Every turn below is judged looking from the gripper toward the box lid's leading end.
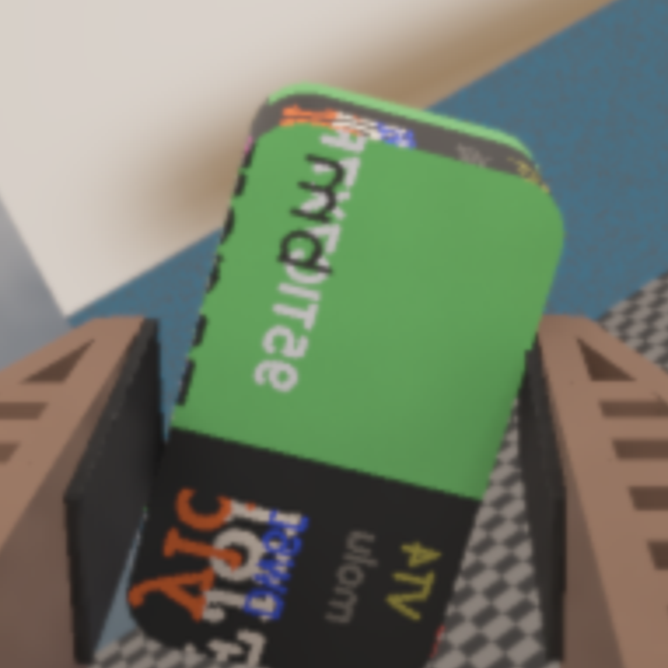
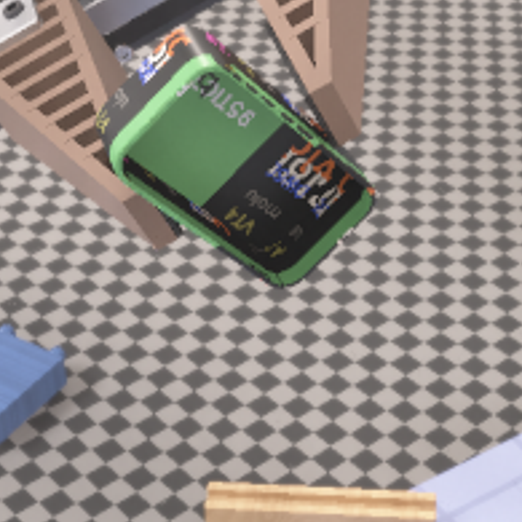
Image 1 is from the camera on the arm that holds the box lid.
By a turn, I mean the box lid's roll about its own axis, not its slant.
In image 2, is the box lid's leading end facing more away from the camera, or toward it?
Toward
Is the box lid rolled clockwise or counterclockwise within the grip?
Clockwise
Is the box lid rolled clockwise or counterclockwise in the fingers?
Clockwise
